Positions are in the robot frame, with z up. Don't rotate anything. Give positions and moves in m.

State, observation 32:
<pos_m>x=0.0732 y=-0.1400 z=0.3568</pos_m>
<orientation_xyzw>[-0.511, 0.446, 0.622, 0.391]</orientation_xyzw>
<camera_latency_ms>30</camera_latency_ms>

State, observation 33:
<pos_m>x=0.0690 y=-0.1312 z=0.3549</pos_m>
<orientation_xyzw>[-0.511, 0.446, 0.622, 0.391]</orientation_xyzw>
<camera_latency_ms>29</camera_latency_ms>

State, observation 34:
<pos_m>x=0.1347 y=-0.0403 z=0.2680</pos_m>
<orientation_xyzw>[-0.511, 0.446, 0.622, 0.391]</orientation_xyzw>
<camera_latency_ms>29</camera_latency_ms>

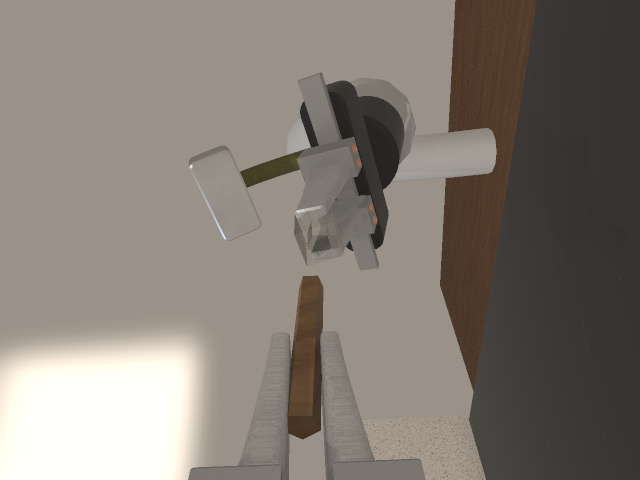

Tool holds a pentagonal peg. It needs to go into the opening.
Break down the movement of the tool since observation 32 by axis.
x=0.0615 y=0.0997 z=-0.0888
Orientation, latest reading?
[-0.511, 0.446, 0.622, 0.391]
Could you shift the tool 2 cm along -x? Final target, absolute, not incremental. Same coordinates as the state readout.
x=0.1147 y=-0.0403 z=0.2680
